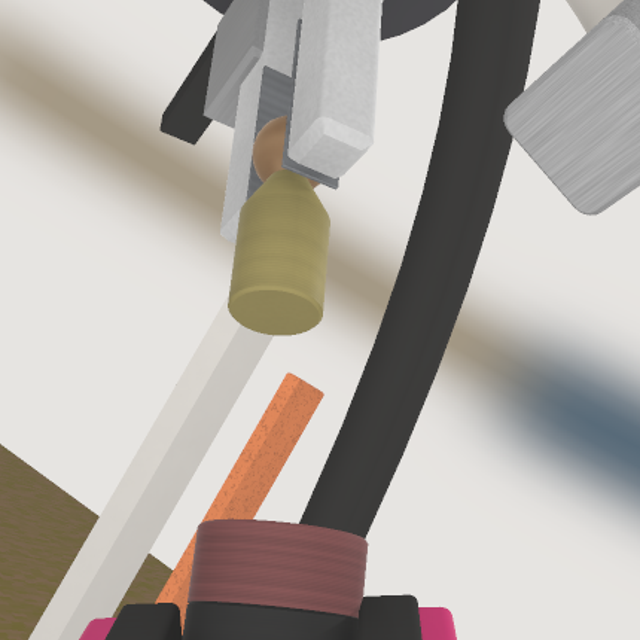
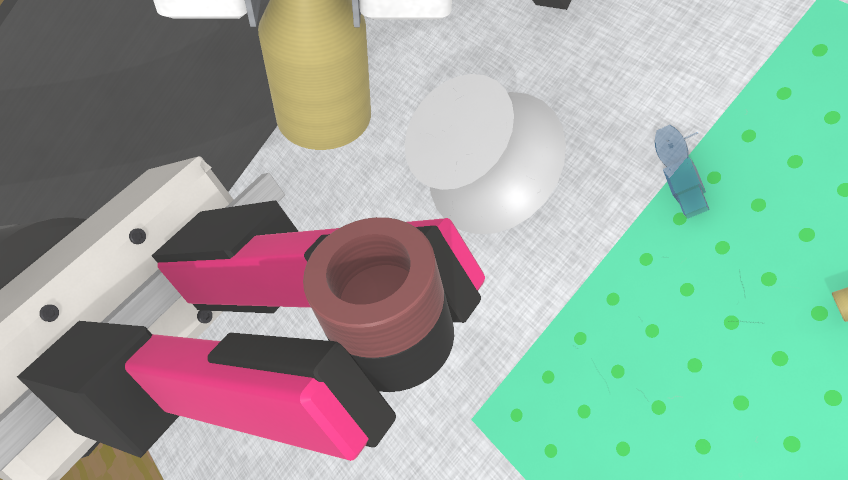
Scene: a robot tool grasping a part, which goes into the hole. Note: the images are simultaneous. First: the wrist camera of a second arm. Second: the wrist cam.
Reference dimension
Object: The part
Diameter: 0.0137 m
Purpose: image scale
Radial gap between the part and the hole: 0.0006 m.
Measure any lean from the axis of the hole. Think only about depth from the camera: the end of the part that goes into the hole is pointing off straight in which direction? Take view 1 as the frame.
Toward the camera
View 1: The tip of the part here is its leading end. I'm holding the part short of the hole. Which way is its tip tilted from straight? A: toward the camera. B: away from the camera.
A
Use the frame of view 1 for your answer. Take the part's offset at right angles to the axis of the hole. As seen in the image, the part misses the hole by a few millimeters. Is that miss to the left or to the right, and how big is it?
To the left, 4.8 mm
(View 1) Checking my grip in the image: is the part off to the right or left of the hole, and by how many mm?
Left, 4.8 mm
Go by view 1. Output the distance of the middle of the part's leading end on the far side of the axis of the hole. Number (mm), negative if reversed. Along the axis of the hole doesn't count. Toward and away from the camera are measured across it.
-1.7
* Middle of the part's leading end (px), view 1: (275, 313)
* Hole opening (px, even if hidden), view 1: (283, 533)
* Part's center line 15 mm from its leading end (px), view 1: (284, 228)
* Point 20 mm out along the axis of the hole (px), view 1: (299, 393)
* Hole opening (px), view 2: (368, 268)
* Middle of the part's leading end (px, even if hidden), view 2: (324, 116)
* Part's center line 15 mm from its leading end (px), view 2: (313, 35)
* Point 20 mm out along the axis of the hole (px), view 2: (338, 191)
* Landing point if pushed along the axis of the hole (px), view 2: (371, 244)
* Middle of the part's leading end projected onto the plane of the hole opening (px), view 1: (248, 528)
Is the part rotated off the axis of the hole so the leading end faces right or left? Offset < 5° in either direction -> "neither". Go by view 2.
Left
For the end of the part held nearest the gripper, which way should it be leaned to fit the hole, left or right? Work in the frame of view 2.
left
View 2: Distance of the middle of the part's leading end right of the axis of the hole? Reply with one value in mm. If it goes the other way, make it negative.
2.1
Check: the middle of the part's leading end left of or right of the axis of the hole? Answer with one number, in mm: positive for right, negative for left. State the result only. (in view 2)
2.1
